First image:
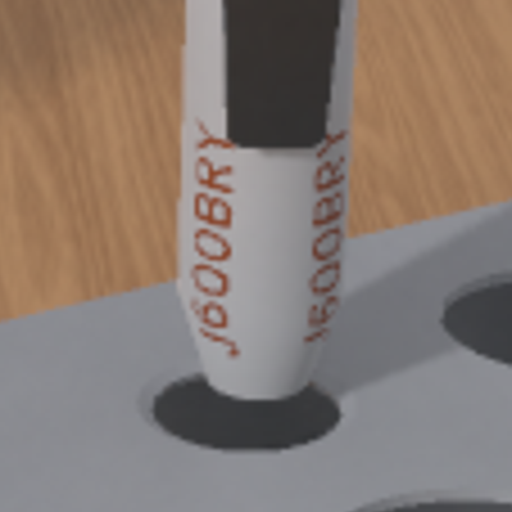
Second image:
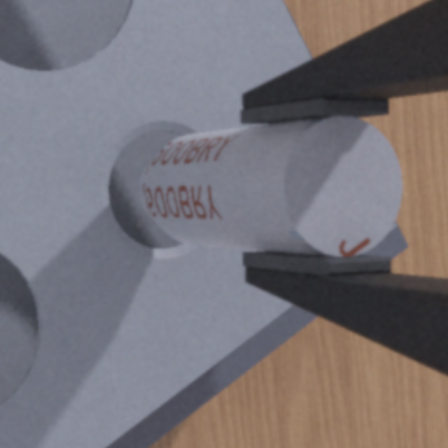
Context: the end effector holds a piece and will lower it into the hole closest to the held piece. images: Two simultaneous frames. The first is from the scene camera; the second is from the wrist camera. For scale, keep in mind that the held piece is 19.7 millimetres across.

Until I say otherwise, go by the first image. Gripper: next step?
Shift the piece 1.1 mm left. Then slide it straight in.
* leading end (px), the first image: (257, 377)
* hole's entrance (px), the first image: (247, 403)
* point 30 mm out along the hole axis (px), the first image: (255, 175)
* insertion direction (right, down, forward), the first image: [-0.07, 0.92, 0.38]
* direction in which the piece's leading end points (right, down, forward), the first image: [-0.07, 0.92, 0.38]
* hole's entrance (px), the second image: (164, 189)
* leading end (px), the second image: (167, 190)
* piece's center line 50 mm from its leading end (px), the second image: (324, 186)
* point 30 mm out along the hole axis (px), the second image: (246, 188)
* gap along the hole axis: 3.4 mm
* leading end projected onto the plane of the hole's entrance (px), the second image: (159, 190)
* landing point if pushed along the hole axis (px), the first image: (256, 403)
